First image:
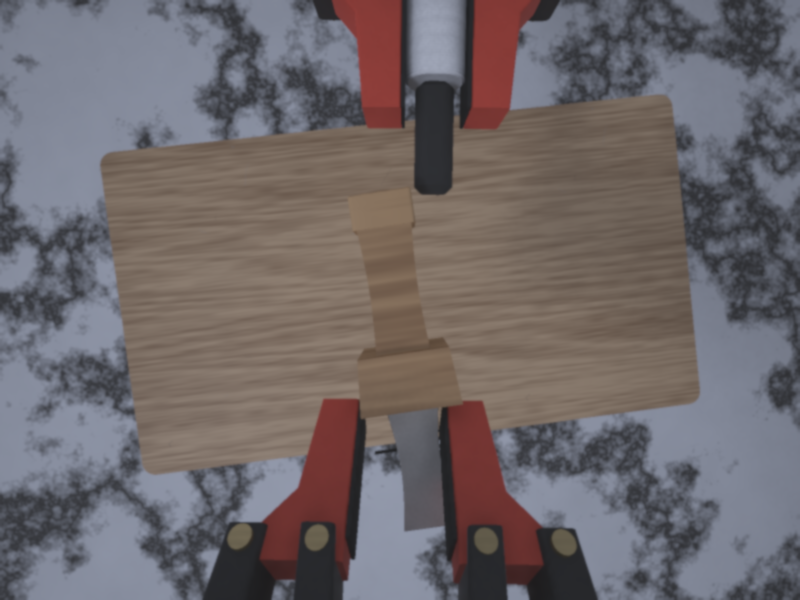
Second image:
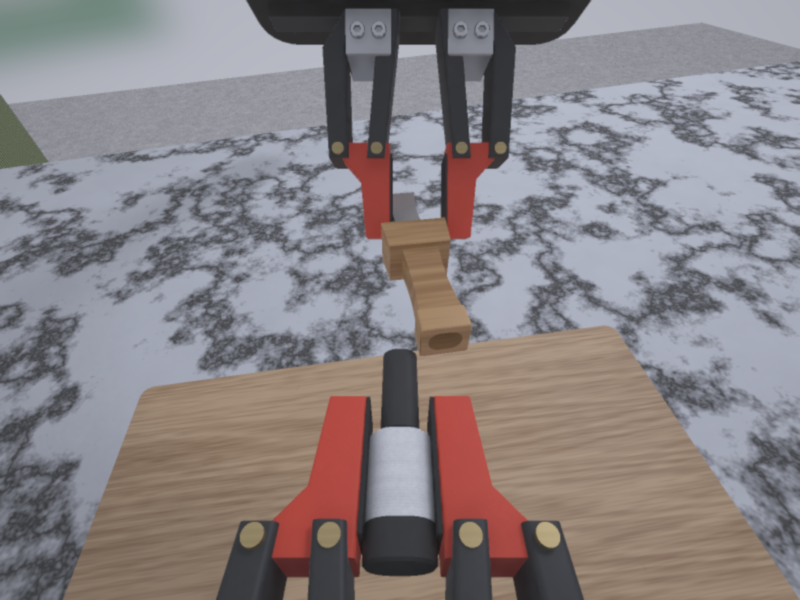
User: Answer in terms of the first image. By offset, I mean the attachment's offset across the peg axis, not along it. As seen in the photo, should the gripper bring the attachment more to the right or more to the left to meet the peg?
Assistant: It should bring it more to the right.

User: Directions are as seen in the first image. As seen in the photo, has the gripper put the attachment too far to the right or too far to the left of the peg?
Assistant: It has put it too far to the left.

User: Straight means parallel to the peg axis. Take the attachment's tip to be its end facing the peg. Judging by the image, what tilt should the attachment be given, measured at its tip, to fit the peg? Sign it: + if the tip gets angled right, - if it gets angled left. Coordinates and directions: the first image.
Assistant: 9°

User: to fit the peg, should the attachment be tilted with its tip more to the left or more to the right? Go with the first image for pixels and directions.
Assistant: right

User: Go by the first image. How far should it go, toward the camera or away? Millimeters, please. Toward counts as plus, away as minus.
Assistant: -3.6 mm

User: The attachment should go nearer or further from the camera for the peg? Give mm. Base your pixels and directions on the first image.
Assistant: Further, 3.6 mm.
